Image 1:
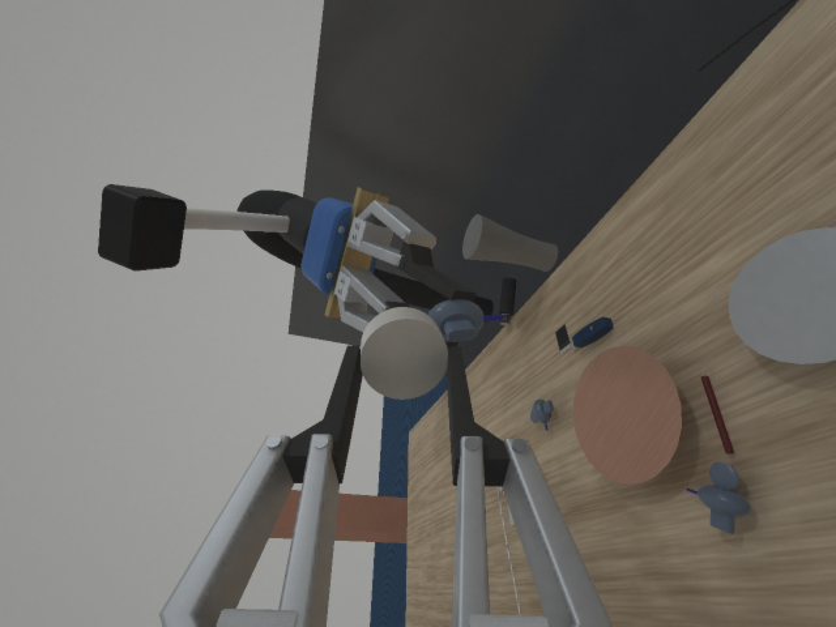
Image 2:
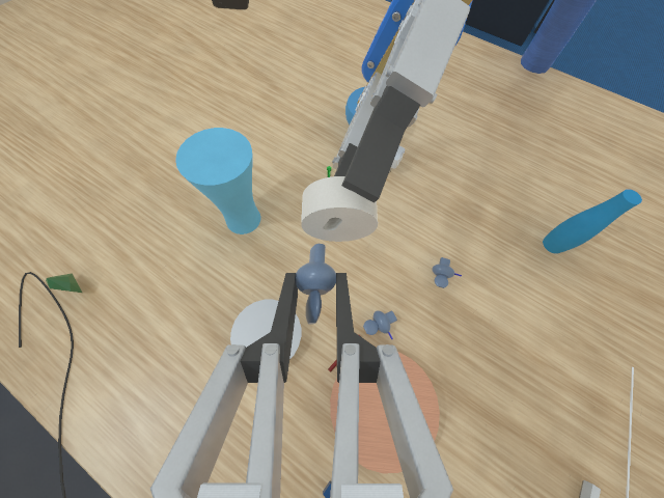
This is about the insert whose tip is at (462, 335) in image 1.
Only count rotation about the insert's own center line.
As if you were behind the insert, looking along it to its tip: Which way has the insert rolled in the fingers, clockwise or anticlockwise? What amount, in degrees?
Clockwise, 22°
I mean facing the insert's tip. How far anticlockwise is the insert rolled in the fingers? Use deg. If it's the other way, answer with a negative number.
22
